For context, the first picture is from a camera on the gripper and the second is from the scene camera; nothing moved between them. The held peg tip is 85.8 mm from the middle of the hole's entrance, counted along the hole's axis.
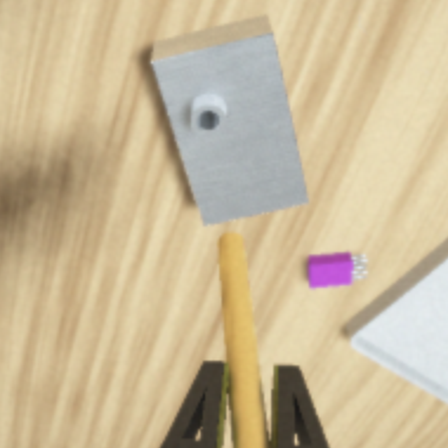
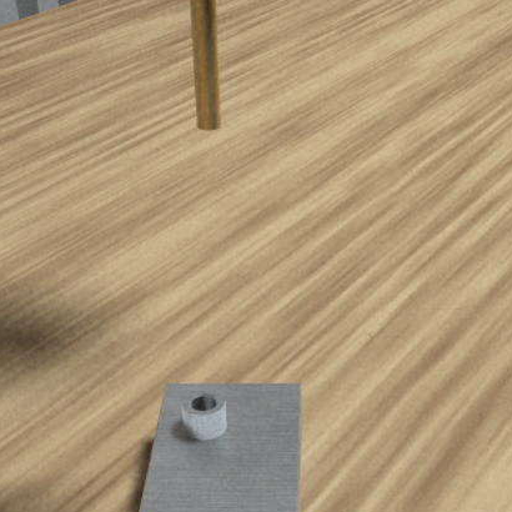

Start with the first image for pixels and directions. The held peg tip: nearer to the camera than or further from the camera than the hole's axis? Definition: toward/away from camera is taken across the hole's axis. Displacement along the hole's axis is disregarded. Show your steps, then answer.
The first image: leading end at (230, 242), hole at (208, 121)
The second image: leading end at (209, 125), hole at (203, 401)
Let g be the gap along the axis, d the offset away from the first image's camera, and s the offset to the right in the first image
s ≈ 4.1 mm
In the first image it looks 29.1 mm out along the axis: 0.45 g + 0.89 d - 0.02 s = 29.1
In the second image it looks 74.0 mm out along the axis: 0.8 g - 0.57 d - 0.19 s = 74.0
Solving: g = 85.9 mm, d = -10.6 mm
Answer: Nearer
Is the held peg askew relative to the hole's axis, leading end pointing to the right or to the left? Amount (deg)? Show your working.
Leading end at (230, 242)
50 mm back along its center line: (247, 410)
If it were straight, that would be at (244, 411)
The difference has a component of 3.0 px to the right
At about 5.55 px/mm, that's 3.0 / 5.55 = 0.5 mm
Its rear end leans asin(0.5 / 50) = 1° that way, so its leading end points to the left
Answer: 1° left
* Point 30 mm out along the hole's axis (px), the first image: (210, 163)
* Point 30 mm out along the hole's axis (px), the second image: (197, 320)
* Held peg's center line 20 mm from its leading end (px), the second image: (205, 51)
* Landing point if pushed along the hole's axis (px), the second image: (225, 383)
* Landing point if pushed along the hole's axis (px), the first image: (218, 94)
